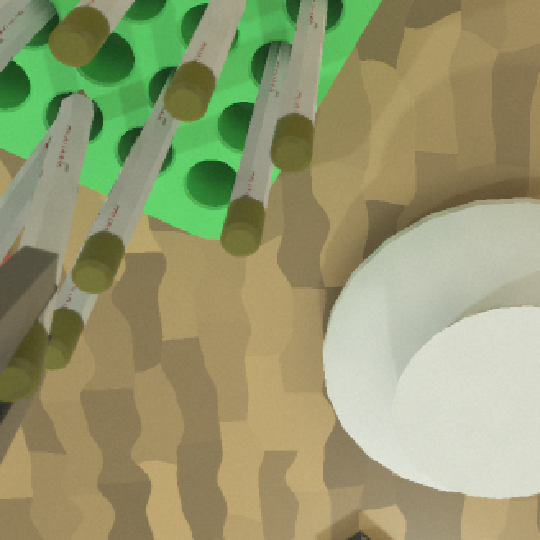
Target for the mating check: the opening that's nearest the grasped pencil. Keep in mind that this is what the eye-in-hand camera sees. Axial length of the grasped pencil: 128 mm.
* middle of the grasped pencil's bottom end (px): [82, 90]
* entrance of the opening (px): [104, 57]
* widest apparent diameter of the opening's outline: 61 px
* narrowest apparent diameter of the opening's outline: 51 px
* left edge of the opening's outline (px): [75, 58]
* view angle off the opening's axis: 24 deg
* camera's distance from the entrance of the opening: 29.1 cm
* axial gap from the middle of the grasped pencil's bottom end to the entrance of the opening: 21.9 mm
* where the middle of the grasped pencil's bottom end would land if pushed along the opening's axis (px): [102, 61]
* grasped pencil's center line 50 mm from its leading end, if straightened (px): [21, 177]
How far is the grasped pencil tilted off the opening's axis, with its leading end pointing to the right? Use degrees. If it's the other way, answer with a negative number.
-10
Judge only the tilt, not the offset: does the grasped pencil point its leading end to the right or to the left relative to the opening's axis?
left
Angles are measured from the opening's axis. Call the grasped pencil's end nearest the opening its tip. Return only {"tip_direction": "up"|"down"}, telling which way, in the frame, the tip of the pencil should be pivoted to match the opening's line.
{"tip_direction": "up"}
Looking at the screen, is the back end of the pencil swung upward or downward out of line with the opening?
upward
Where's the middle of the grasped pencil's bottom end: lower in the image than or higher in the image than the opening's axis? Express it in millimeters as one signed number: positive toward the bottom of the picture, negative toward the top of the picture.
+1.1
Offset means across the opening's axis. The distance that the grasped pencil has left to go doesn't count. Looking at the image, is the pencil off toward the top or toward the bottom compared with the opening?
It's off toward the bottom of the image.
